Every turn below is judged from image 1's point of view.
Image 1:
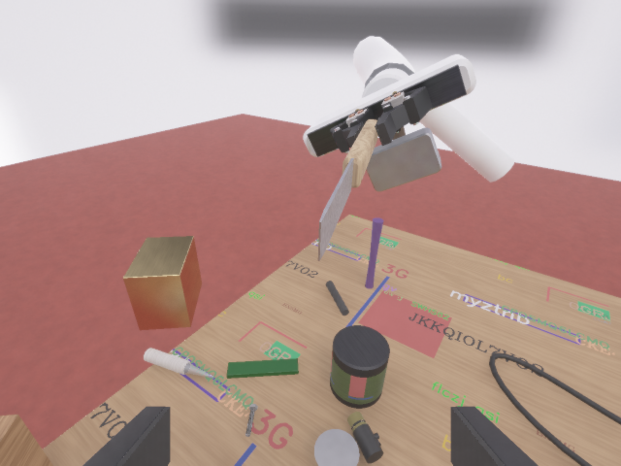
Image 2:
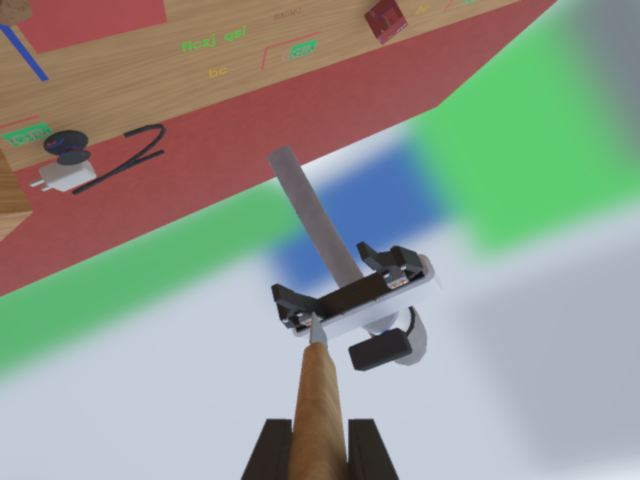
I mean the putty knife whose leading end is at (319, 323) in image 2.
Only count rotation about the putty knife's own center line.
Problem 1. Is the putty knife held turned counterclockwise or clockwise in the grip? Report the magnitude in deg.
Clockwise, 28 degrees

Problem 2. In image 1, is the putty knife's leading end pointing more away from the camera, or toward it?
Toward

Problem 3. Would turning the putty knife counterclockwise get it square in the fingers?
Yes
